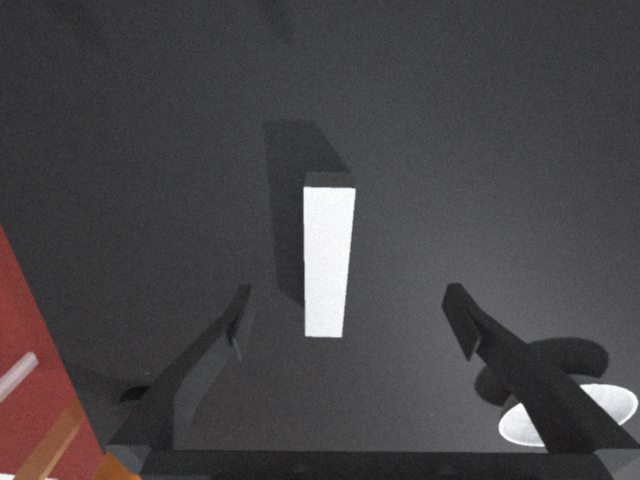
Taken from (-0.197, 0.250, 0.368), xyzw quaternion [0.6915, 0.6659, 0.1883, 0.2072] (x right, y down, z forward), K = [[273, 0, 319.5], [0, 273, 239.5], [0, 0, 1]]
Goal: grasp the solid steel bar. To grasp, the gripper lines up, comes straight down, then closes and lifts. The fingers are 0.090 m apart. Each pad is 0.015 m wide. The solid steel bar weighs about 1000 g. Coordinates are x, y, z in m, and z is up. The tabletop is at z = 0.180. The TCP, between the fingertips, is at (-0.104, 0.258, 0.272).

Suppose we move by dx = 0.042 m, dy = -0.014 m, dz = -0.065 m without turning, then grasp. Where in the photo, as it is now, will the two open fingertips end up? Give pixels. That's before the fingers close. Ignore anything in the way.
(264, 276) and (382, 275)

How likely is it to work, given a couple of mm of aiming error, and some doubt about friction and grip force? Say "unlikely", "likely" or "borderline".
borderline

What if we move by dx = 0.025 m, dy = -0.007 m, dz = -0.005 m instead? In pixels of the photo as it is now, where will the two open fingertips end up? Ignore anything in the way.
(251, 323) and (417, 322)

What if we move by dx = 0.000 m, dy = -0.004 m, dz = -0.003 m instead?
(248, 292) and (434, 291)

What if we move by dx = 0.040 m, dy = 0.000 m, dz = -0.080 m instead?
(285, 262) and (397, 260)

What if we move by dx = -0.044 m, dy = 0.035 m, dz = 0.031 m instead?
(325, 259) and (637, 256)
